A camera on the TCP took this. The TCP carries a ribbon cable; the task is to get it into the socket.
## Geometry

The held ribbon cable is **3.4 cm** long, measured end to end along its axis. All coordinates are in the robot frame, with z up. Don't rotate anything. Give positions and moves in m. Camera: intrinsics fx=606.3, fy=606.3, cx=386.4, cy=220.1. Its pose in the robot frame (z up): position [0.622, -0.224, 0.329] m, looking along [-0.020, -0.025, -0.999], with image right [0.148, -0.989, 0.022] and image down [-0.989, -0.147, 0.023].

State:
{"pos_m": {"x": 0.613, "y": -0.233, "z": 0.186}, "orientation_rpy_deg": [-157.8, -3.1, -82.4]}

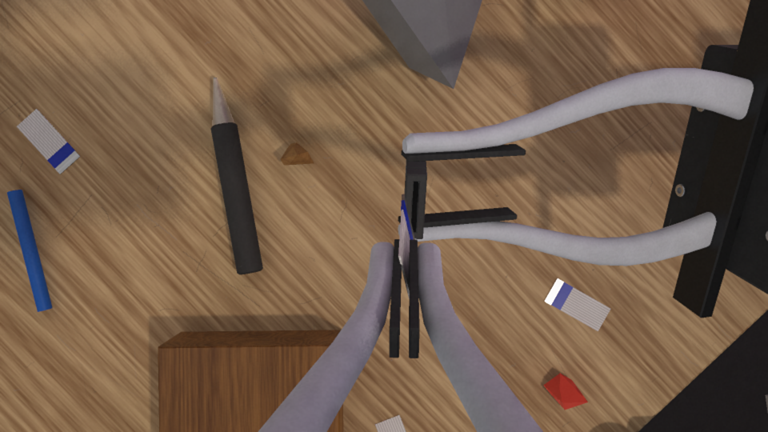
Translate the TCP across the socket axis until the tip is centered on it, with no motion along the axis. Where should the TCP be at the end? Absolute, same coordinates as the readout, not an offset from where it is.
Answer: {"x": 0.614, "y": -0.234, "z": 0.186}
